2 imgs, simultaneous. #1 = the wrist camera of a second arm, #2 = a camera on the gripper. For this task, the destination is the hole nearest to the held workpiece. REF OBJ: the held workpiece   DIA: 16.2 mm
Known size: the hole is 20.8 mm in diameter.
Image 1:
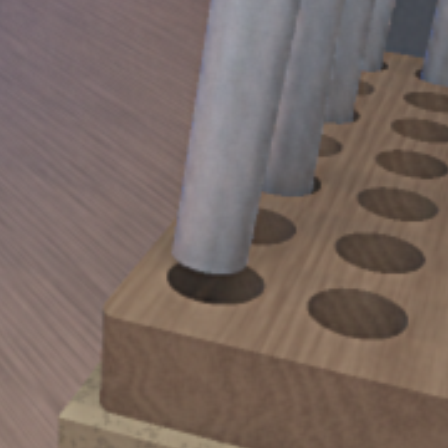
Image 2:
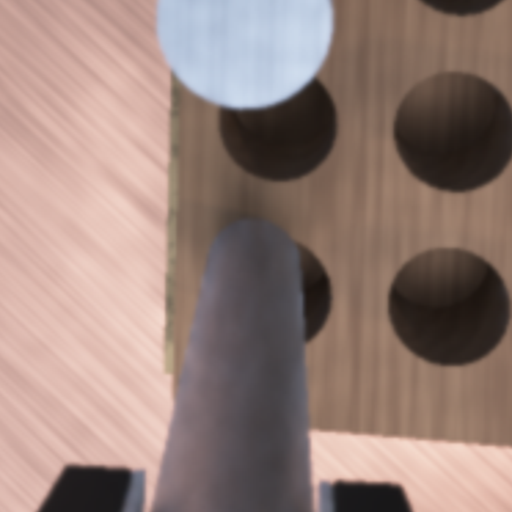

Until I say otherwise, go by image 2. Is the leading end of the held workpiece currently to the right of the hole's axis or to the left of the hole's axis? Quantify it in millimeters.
Left, 4.0 mm
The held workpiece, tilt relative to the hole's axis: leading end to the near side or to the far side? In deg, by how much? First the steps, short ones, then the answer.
If it were straight, the held workpiece would be seen about 25° from end-on
It's seen about 20° from end-on
Its back end leans 25 - 20 = 5° to the near side, so its leading end points to the far side
=> Far side, 5°
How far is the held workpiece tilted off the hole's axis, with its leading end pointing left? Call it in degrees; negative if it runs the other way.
2
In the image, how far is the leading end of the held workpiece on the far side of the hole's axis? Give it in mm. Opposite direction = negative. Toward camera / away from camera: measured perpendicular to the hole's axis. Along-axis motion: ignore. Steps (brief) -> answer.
Image 2: leading end at (253, 265), hole at (272, 294)
Image 1: leading end at (209, 257), hole at (215, 280)
Let g be the gap along the axis, d the offset away from image 2's camera, and s the offset to the right in image 2
s ≈ -4.0 mm
In image 2 it looks -3.9 mm out along the axis: 0.44 g + 0.9 d + 0.02 s = -3.9
In image 1 it looks 4.7 mm out along the axis: 0.89 g - 0.43 d - 0.16 s = 4.7
Solving: g = 2.0 mm, d = -5.2 mm
=> -5.2
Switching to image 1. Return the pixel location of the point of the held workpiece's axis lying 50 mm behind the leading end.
(255, 1)
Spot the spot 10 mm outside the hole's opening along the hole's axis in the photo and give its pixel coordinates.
(220, 236)
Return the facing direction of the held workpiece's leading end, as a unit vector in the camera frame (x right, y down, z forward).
[-0.15, 0.80, 0.58]
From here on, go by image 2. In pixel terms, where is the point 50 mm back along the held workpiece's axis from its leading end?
(240, 428)
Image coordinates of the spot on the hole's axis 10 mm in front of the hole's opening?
(268, 323)
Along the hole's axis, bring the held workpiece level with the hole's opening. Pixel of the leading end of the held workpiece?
(254, 260)
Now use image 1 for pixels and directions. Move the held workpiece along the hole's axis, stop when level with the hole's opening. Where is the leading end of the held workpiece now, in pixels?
(208, 265)
